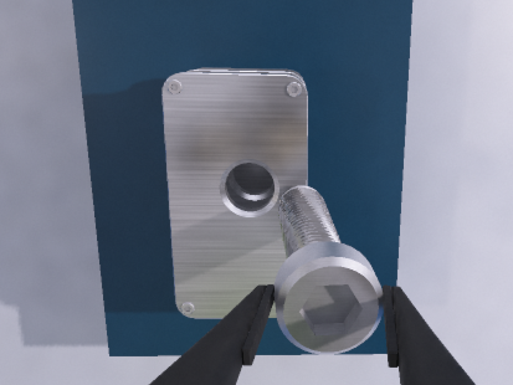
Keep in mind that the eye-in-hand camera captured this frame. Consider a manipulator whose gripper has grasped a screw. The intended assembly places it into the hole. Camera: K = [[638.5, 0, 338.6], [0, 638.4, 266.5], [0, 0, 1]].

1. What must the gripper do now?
Tilt the screw's tail end 5° to the left and 4° toward the top of the picture, pivoting on its leading end. Shift the screw 21 mm to the left and 8 mm toward the top of the picture. Then guide it straight in.
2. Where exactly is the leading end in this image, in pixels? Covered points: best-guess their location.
(301, 207)
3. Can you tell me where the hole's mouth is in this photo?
(249, 188)
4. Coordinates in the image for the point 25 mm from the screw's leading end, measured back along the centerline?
(306, 226)
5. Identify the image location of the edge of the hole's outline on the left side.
(224, 188)
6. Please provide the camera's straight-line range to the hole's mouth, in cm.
27.1 cm
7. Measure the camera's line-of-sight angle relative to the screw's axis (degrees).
18
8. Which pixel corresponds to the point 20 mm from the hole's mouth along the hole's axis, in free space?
(245, 199)
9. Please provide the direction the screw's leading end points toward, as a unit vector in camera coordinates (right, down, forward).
[-0.14, -0.39, 0.91]
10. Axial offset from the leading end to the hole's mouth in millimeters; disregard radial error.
Can't tell exactly when looking along the axis: roughly 0 to 7 mm. A side view would settle it.
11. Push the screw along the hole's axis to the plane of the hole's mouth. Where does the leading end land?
(301, 205)
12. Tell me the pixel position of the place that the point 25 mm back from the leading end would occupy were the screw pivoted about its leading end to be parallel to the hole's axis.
(301, 222)
